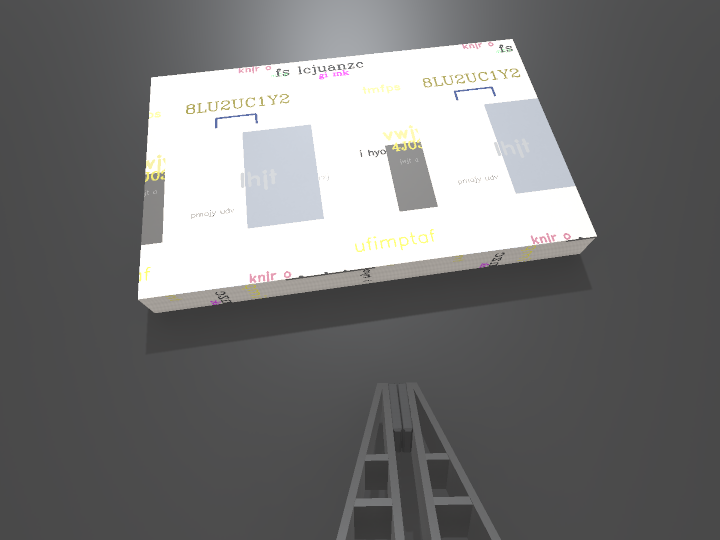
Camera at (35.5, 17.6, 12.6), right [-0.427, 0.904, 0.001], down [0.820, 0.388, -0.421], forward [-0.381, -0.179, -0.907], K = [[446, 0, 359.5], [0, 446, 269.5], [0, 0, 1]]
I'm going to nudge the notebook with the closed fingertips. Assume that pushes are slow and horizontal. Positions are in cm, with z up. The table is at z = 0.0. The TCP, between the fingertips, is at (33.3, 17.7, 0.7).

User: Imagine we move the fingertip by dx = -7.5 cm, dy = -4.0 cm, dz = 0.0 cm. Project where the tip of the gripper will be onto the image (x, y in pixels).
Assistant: (375, 140)

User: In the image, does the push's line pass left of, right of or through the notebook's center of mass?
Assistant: Right of it

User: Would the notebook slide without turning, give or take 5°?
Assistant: No.

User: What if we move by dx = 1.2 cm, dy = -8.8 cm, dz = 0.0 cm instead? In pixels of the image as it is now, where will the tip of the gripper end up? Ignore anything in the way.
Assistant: (98, 297)

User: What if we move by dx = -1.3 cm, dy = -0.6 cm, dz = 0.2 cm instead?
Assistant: (396, 338)
